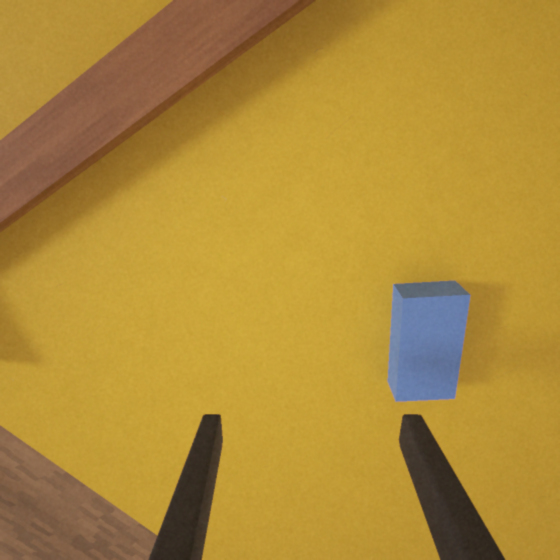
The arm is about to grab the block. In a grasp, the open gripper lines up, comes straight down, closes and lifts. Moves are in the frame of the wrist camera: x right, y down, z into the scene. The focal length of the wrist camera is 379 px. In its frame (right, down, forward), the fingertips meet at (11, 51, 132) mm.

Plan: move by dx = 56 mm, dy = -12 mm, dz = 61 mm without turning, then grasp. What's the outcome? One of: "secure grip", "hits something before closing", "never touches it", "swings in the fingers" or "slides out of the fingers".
secure grip

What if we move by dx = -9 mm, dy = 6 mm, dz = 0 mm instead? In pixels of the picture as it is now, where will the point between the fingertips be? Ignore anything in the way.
(283, 443)

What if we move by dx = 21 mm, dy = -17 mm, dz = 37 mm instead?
(350, 357)
